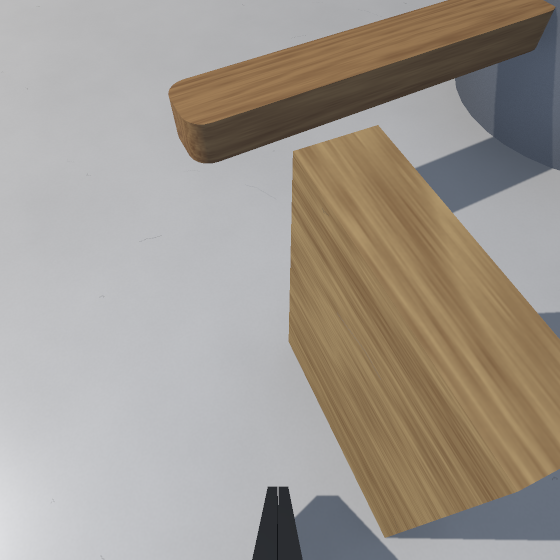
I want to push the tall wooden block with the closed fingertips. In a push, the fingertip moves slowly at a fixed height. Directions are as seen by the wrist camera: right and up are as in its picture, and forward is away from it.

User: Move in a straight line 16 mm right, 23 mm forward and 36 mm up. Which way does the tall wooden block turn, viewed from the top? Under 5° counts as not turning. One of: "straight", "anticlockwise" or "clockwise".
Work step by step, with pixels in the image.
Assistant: The push goes from [278, 502] to [330, 352].
In the image, it goes mostly up.
The center of mass is at [381, 365]. Projected to the push's height, it's at [362, 406].
The push's line passes left of the center of mass.
Pushing up, left of the center of mass, turns it clockwise.
Answer: clockwise
